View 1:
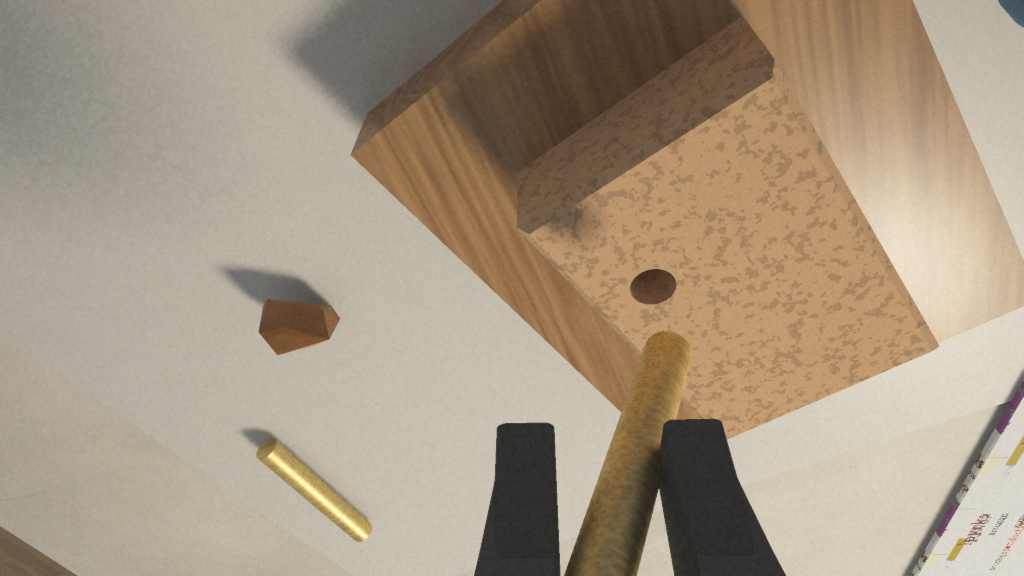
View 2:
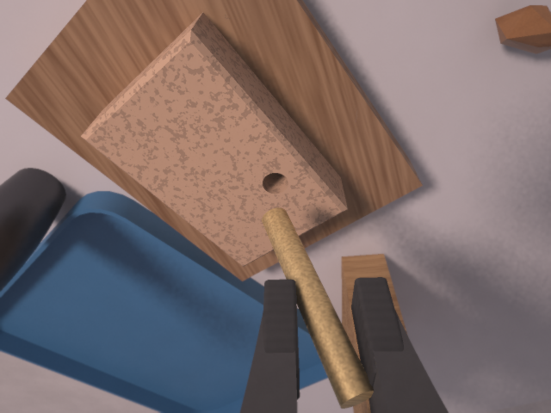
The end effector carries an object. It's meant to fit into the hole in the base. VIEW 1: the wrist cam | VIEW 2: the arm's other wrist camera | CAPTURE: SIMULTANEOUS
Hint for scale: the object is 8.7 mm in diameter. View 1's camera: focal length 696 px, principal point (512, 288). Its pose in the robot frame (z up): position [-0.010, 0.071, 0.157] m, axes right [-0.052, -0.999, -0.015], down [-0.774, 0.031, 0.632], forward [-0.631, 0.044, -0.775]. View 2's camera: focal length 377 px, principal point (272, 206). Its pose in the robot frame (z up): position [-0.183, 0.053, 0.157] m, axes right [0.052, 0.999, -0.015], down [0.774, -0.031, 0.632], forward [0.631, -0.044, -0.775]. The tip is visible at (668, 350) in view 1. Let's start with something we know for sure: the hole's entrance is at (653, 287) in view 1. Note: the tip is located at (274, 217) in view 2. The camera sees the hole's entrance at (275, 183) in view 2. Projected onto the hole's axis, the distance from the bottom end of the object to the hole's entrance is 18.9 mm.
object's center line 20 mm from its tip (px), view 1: (647, 419)
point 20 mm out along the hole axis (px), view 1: (668, 355)
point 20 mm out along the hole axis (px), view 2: (274, 219)
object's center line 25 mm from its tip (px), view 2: (302, 279)
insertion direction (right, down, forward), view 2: [0.01, -0.63, 0.77]
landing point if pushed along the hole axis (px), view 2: (275, 183)
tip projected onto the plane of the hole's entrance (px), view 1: (653, 287)
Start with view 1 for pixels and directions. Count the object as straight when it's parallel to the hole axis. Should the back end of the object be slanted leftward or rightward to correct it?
It should be slanted rightward.
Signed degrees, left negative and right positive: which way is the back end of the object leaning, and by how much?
-16.5°
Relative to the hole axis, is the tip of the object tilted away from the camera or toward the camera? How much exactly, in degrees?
13.0° away
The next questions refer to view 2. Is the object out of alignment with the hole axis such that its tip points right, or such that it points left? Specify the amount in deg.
19.7° left
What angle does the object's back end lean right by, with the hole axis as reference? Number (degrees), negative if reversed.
+19.7
